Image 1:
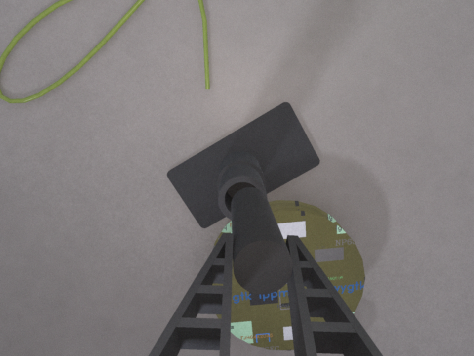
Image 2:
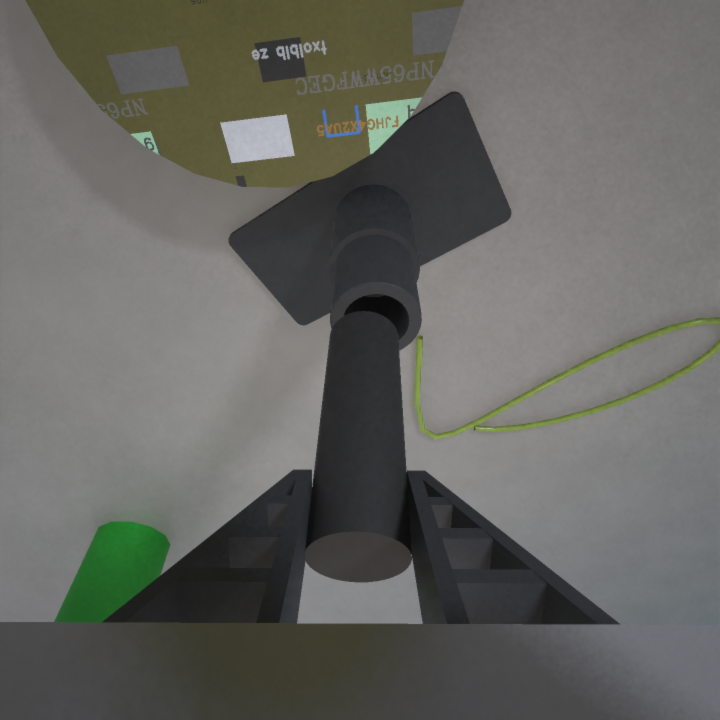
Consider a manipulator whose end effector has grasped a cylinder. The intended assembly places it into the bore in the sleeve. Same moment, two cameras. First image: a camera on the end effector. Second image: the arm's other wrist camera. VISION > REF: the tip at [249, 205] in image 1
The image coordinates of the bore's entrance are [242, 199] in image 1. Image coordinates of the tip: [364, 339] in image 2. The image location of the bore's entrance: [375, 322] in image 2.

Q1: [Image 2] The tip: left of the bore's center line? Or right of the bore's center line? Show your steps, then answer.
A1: Tip at [364, 339], bore at [375, 322]
Gap along the axis ≈ 8.1 mm
Pushed straight in, it lands at [364, 321]
Its miss has a component of 11.7 px left
Scale that way ≈ 3.5 px/mm
Offset = 11.7 / 3.5 = 3.3 mm
=> left

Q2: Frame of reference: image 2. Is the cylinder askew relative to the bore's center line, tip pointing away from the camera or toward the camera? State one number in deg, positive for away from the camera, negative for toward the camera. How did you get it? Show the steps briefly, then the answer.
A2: Tip at [364, 339]
50 mm back along its center line: [359, 502]
If it were straight, that would be at [364, 501]
The difference has a component of 1.2 px away from the camera
At about 2.92 px/mm, that's 1.2 / 2.92 = 0.4 mm
Its back end leans asin(0.4 / 50) = 0° that way
=> 0

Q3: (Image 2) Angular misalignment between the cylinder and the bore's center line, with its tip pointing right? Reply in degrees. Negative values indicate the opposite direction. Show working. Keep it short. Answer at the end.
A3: Tip at [364, 339]
50 mm back along its center line: [359, 502]
If it were straight, that would be at [364, 501]
The difference has a component of 4.6 px left
At about 5.21 px/mm, that's 4.6 / 5.21 = 0.9 mm
Its back end leans asin(0.9 / 50) = 1° that way, so its tip points right
=> 1

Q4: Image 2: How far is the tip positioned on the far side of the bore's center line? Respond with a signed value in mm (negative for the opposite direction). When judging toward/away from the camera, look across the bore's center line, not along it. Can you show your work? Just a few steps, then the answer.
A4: Image 2: tip at [364, 339], bore at [375, 322]
Image 1: tip at [249, 205], bore at [242, 199]
Let g be the gap along the axis, d the offset away from image 2's camera, and s the offset to the right in image 2
s ≈ -3.4 mm
In image 2 it looks 4.5 mm out along the axis: 0.59 g + 0.81 d + 0.02 s = 4.5
In image 1 it looks 3.1 mm out along the axis: 0.31 g - 0.95 d - 0.08 s = 3.1
Solving: g = 8.2 mm, d = -0.3 mm
=> -0.3
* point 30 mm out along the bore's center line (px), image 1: [244, 221]
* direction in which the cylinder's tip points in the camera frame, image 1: [-0.03, -0.24, 0.97]
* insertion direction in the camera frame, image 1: [-0.01, -0.25, 0.97]
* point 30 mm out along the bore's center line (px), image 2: [378, 397]
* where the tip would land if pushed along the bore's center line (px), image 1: [248, 200]
